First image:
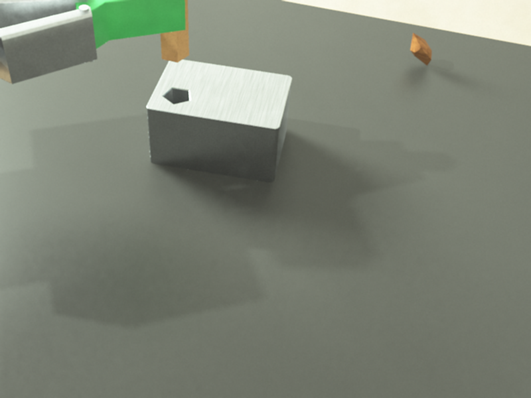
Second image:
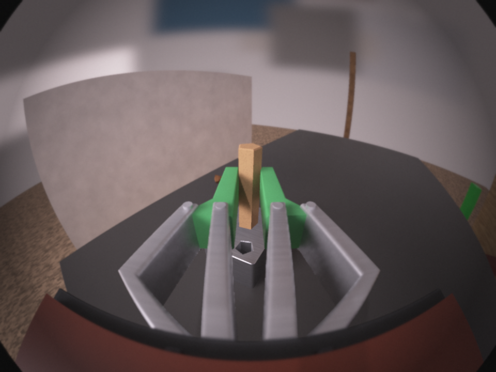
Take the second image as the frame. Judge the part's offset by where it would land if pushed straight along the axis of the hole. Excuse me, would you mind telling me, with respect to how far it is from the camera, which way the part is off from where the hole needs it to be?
Too near the camera
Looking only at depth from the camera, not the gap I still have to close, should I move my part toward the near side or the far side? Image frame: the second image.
Toward the far side.
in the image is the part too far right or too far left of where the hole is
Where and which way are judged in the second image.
too far right
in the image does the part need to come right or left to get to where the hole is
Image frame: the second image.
left
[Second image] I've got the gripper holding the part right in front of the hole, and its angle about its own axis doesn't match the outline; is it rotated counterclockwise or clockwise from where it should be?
It's rotated 27° counterclockwise from where it should be.
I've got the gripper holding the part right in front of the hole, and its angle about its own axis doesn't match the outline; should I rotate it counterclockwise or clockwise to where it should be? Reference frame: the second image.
Rotate it 27° clockwise.
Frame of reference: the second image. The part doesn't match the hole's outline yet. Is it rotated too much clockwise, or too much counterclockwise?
It's rotated too much counterclockwise.
